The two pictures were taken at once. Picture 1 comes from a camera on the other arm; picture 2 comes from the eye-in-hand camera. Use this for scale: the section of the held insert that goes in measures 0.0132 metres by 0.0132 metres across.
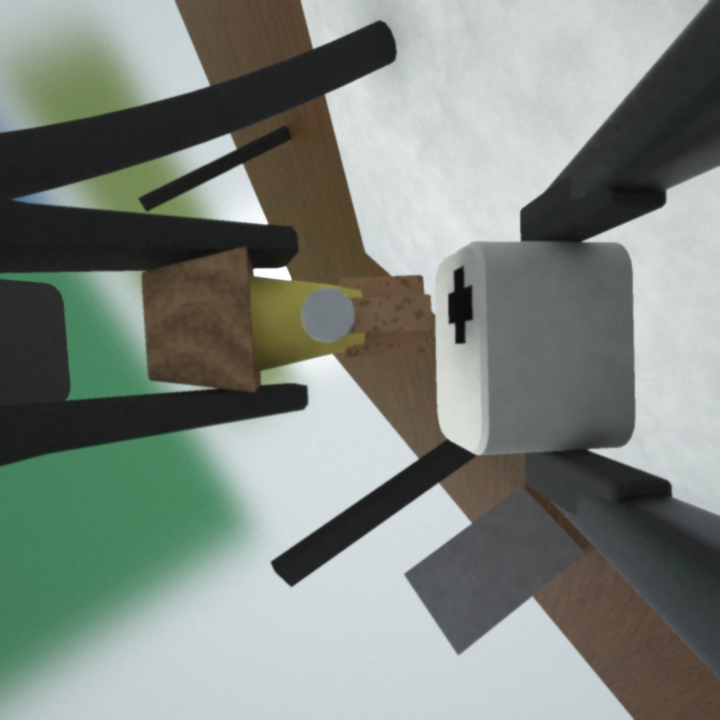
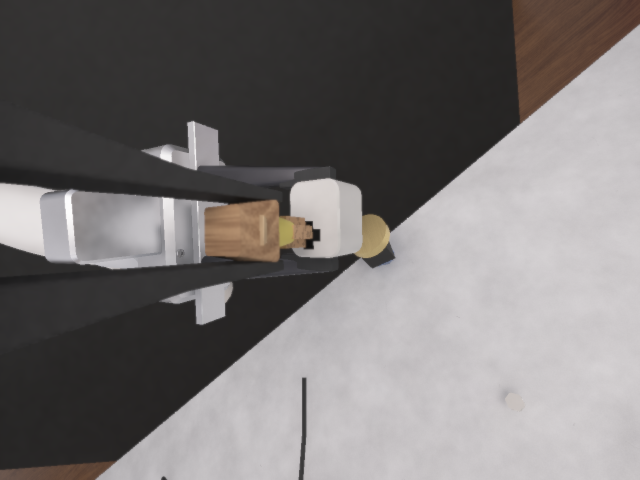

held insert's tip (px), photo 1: (421, 314)
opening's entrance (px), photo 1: (459, 306)
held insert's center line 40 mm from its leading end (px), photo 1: (184, 327)
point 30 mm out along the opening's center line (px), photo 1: (287, 308)
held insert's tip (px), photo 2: (300, 232)
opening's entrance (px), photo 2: (308, 235)
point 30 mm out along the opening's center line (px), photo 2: (265, 238)
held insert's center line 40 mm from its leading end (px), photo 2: (231, 231)
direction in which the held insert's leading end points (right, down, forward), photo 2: [0.52, -0.01, 0.85]
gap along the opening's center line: 7 mm
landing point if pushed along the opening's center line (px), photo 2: (308, 232)
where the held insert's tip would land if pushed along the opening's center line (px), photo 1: (459, 314)
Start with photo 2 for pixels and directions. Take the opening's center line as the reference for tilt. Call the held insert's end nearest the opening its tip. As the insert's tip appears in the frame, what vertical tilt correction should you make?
Tip tilted up
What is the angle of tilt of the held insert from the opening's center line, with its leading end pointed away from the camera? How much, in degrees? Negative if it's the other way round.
-1
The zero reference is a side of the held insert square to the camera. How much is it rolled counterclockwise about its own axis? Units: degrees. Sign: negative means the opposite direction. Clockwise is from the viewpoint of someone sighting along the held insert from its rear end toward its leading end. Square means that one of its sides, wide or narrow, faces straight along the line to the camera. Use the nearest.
3
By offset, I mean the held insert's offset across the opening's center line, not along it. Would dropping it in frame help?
Yes
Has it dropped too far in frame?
No
